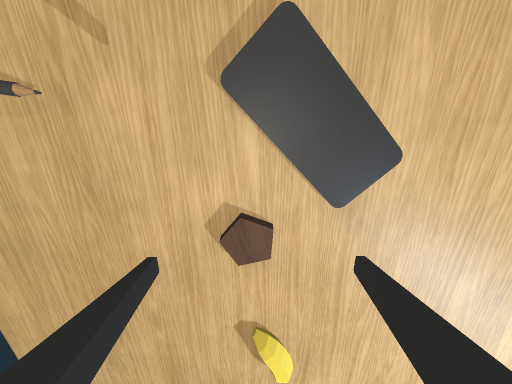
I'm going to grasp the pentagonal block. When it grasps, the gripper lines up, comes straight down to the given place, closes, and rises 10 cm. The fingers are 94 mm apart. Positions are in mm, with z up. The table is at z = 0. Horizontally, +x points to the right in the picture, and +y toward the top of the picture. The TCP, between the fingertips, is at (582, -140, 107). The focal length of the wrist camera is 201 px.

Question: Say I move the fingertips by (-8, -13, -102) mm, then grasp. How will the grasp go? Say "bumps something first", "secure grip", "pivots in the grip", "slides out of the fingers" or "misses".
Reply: misses

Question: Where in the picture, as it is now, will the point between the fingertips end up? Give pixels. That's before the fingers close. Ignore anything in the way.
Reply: (248, 204)

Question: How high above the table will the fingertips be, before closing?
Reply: 4 mm

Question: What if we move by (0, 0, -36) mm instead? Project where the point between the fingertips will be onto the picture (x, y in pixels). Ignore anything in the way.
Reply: (256, 226)

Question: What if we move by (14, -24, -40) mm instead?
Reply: (275, 253)

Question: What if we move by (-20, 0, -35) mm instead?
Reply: (224, 227)

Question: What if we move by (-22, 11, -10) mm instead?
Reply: (212, 232)

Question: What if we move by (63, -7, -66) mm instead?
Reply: (334, 215)

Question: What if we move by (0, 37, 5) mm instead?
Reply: (256, 193)

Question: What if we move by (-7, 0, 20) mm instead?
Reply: (237, 296)
